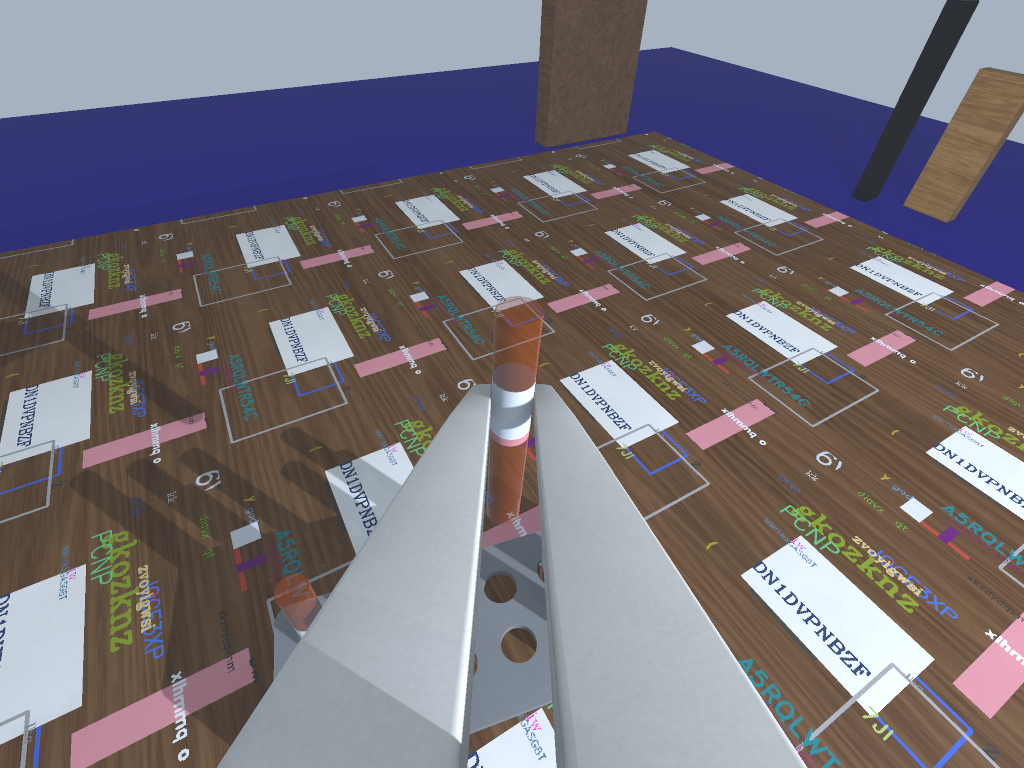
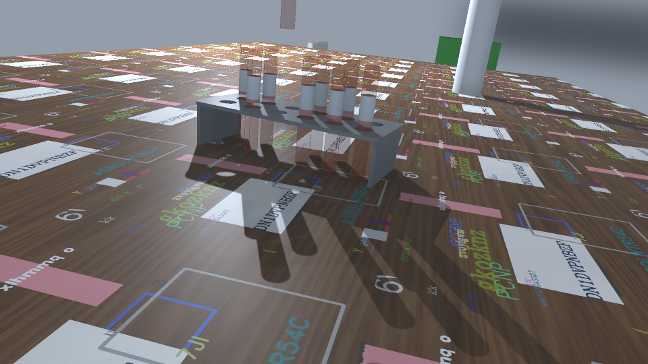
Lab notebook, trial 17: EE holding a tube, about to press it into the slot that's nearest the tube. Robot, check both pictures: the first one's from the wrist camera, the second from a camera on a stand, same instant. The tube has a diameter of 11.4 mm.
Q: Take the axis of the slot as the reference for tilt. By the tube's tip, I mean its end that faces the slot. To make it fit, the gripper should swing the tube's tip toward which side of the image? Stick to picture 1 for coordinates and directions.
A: Right
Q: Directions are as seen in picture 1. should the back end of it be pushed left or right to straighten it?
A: left
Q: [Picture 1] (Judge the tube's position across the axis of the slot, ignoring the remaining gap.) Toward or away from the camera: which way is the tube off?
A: Toward the camera
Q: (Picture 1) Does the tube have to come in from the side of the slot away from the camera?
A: No
